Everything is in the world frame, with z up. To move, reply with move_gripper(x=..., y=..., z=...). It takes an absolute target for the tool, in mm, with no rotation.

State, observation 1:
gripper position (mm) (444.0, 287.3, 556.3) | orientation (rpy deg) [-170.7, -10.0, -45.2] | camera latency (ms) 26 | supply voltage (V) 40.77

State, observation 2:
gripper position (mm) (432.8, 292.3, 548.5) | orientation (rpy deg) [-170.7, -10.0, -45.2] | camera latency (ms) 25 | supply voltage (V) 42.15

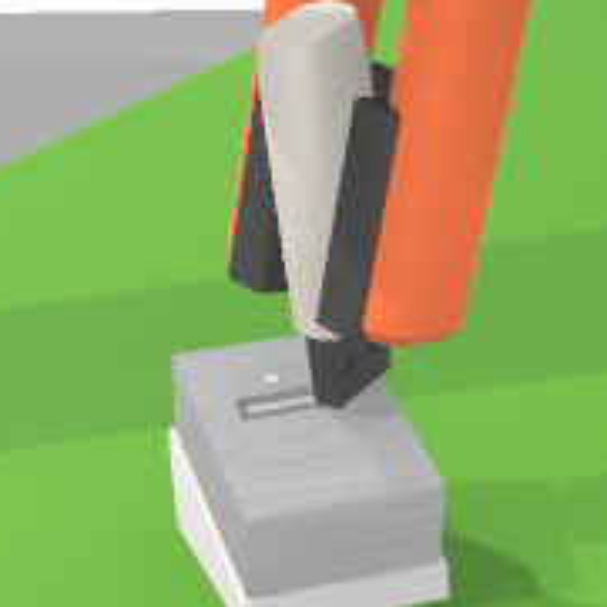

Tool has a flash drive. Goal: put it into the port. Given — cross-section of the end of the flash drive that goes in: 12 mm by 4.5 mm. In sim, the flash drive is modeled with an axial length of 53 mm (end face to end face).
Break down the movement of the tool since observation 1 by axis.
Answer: (-11.2, 5.0, -7.8)
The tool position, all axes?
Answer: (432.8, 292.3, 548.5)
